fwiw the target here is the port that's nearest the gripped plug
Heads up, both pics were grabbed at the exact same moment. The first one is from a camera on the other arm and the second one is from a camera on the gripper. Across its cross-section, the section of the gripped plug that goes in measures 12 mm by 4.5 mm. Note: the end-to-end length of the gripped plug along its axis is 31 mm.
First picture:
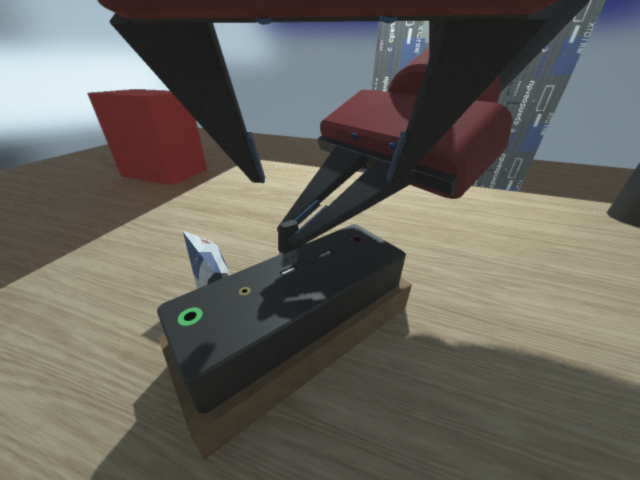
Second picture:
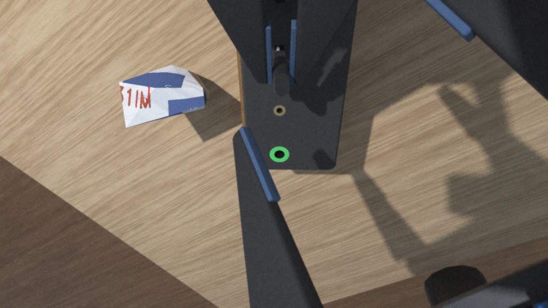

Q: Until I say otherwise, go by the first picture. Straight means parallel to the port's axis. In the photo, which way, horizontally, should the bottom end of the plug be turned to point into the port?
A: Right
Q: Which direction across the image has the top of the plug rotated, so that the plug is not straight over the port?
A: Right
